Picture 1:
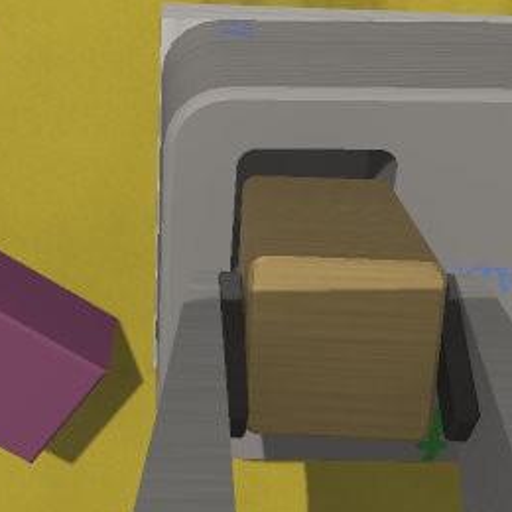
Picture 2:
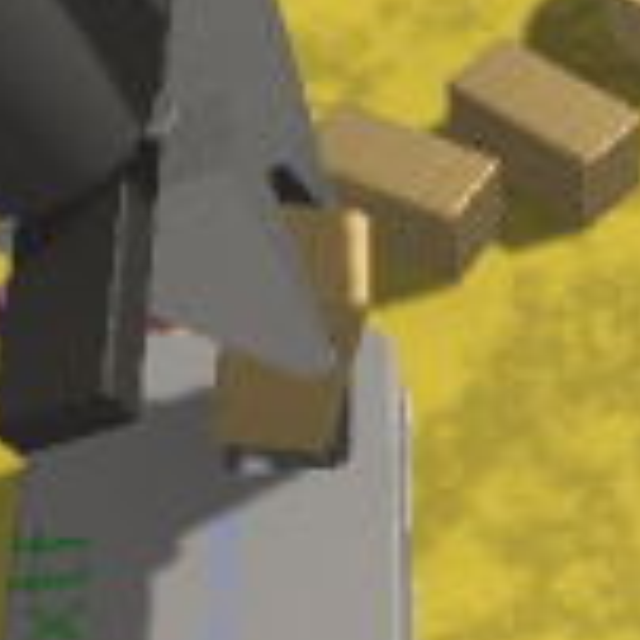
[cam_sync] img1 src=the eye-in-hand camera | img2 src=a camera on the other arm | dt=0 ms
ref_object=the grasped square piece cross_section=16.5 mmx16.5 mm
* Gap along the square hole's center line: 4 mm
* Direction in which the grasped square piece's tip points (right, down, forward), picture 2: [-0.26, 0.59, 0.76]
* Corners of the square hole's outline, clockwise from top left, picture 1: [237, 148], [400, 149], [379, 284], [229, 282]
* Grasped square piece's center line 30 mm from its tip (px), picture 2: [306, 262]
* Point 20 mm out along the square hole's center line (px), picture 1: [336, 320]
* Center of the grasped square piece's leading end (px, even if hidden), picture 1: [313, 248]
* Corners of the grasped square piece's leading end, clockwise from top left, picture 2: [219, 354], [328, 366], [327, 452], [214, 441]
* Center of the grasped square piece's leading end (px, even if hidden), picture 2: [272, 403]
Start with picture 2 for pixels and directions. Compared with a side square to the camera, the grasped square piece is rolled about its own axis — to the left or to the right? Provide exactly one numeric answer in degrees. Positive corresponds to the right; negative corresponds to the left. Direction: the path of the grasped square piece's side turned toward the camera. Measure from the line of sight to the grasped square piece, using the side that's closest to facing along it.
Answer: +9
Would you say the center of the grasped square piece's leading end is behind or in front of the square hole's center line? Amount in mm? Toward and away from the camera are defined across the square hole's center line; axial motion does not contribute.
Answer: 0 mm
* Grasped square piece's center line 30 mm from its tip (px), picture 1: [339, 342]
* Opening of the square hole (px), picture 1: [311, 218]
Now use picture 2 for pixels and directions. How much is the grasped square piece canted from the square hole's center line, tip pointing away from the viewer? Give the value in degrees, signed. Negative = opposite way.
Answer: 0
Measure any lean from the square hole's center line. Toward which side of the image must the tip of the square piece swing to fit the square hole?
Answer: Right
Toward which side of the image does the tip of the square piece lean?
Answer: Left
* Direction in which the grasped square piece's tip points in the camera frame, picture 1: [0.08, -0.29, 0.95]
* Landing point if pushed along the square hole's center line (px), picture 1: [309, 231]
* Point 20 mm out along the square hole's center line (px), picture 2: [268, 335]
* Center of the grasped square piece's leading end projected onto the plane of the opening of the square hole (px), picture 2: [276, 417]
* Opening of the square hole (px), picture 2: [288, 417]
